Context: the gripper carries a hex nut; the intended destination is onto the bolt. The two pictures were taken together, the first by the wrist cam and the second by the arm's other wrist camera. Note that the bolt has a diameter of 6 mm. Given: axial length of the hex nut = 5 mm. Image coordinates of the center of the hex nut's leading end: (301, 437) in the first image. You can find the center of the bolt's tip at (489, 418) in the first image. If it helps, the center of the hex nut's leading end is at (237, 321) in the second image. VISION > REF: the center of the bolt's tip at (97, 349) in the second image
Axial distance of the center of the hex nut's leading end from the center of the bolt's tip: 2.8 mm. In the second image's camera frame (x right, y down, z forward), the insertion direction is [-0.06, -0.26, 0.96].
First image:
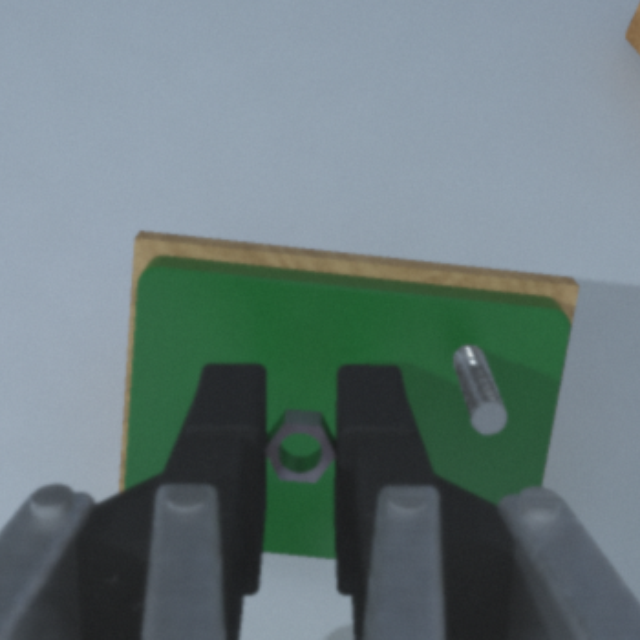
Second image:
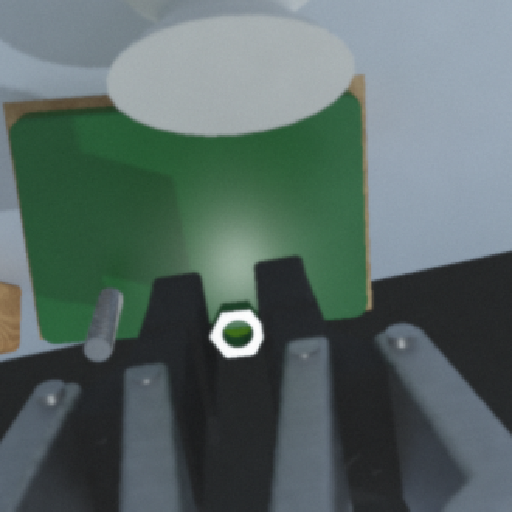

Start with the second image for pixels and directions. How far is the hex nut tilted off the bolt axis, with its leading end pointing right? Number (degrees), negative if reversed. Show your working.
Leading end at (237, 321)
10 mm back along its center line: (239, 346)
If it were straight, that would be at (239, 346)
The difference has a component of 0.0 px left
At about 5.09 px/mm, that's 0.0 / 5.09 = 0.0 mm
Its back end leans asin(0.0 / 10) = 0° that way
Final answer: 0

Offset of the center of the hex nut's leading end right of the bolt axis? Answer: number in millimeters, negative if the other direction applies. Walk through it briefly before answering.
Leading end at (237, 321), bolt at (97, 349)
Gap along the axis ≈ 2.8 mm
Pushed straight on, it lands at (236, 315)
Its miss has a component of 134.9 px right
Scale that way ≈ 4.74 px/mm
Offset = 134.9 / 4.74 = 28.5 mm
Final answer: +28.5

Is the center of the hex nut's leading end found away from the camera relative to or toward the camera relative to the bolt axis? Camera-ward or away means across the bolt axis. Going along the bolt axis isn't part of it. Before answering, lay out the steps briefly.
The second image: leading end at (237, 321), bolt at (97, 349)
The first image: leading end at (301, 437), bolt at (489, 418)
Let g be the gap along the axis, d the offset away from the second image's camera, and s the offset to the right in the second image
s ≈ 28.4 mm
In the second image it looks -11.1 mm out along the axis: 0.52 g + 0.85 d - 0.14 s = -11.1
In the first image it looks -6.1 mm out along the axis: 0.48 g - 0.71 d - 0.52 s = -6.1
Solving: g = 3.0 mm, d = -10.2 mm
Final answer: Toward
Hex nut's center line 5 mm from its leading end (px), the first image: (300, 453)
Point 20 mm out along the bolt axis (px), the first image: (512, 486)
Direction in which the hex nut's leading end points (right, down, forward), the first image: [0.00, -0.24, 0.97]
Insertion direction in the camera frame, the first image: [0.00, -0.24, 0.97]
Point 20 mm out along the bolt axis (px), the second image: (83, 405)
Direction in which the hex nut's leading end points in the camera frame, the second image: [-0.06, -0.26, 0.96]
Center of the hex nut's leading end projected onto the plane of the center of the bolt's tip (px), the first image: (302, 428)

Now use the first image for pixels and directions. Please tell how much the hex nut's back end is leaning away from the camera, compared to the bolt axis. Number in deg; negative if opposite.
0
